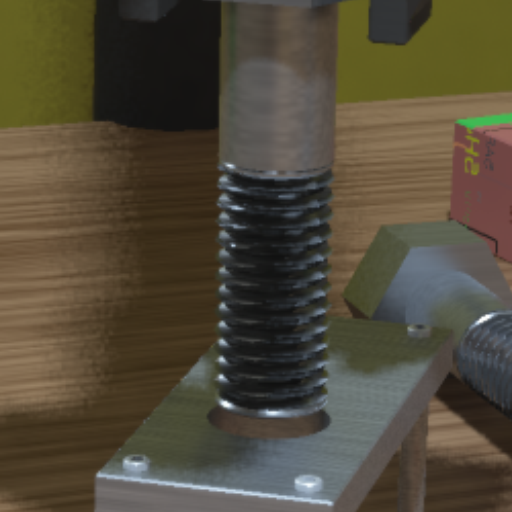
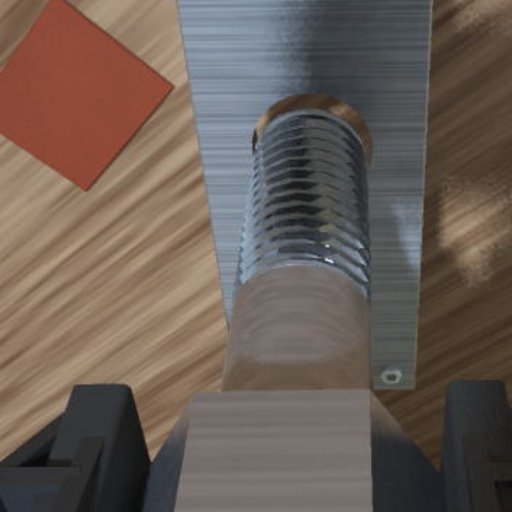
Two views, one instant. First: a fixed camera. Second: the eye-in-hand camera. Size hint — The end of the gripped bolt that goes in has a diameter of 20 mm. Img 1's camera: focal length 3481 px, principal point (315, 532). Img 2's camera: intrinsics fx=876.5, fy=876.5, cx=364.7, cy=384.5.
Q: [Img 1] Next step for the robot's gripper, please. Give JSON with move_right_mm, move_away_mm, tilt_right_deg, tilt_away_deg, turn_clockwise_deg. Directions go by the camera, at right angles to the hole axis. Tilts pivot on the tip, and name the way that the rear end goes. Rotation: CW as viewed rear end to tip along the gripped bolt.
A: {"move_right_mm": -0.2, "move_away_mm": 0.2, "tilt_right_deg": 1, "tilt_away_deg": 0, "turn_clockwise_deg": 0}
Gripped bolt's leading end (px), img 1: (270, 402)
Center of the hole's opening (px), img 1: (269, 418)
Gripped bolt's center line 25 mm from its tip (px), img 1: (273, 261)
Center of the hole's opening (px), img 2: (312, 150)
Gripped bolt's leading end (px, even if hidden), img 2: (310, 158)
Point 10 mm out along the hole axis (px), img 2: (310, 180)
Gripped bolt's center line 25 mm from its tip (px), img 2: (305, 243)
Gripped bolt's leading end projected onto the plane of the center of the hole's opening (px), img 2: (311, 149)
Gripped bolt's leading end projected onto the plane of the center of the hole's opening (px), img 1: (270, 418)
